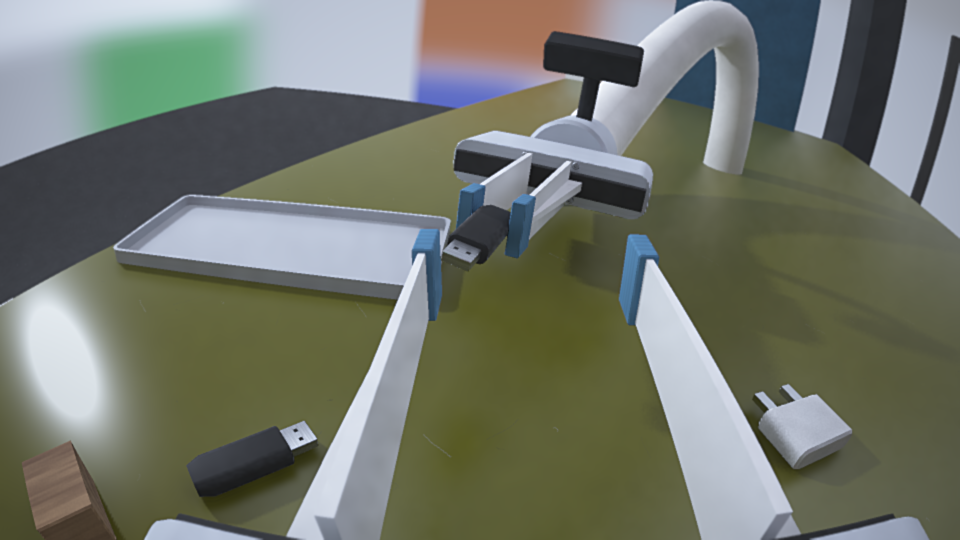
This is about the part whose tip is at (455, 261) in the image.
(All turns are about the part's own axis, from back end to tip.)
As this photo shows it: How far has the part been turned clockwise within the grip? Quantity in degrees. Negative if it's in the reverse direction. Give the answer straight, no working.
9
